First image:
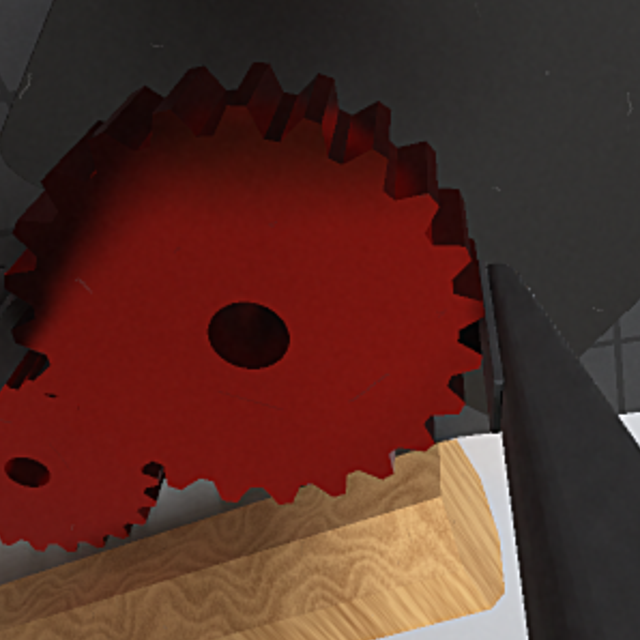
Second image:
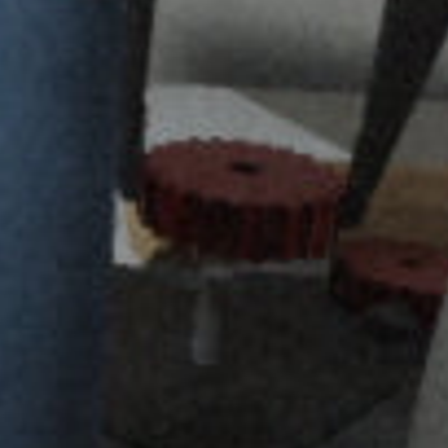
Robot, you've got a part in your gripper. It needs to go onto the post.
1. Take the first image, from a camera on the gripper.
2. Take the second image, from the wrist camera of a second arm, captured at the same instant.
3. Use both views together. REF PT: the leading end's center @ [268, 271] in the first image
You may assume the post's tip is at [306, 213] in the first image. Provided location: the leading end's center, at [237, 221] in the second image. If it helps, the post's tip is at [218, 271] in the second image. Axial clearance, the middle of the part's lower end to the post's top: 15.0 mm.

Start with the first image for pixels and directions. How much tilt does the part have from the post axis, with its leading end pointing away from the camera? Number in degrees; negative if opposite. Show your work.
If it were straight, the part would be seen about 35° from end-on
It's seen about 31° from end-on
Its back end leans 35 - 31 = 4° nearer to the camera, so its leading end points further from the camera
=> 4

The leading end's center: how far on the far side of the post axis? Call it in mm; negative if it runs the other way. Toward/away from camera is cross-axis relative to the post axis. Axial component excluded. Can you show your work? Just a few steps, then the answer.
The first image: leading end at [268, 271], post at [306, 213]
The second image: leading end at [237, 221], post at [218, 271]
Let g be the gap along the axis, d the offset away from the first image's camera, and s the offset to the right in the first image
s ≈ -3.3 mm
In the first image it looks 8.7 mm out along the axis: 0.51 g + 0.86 d + 0.02 s = 8.7
In the second image it looks 14.2 mm out along the axis: 0.94 g + 0.33 d + 0.09 s = 14.2
Solving: g = 15.0 mm, d = 1.3 mm
=> 1.3
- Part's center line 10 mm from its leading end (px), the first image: [256, 311]
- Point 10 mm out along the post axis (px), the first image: [298, 249]
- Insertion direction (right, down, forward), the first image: [0.00, -0.60, 0.80]
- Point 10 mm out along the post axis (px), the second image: [222, 237]
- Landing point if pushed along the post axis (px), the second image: [230, 273]
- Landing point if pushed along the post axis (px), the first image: [283, 214]
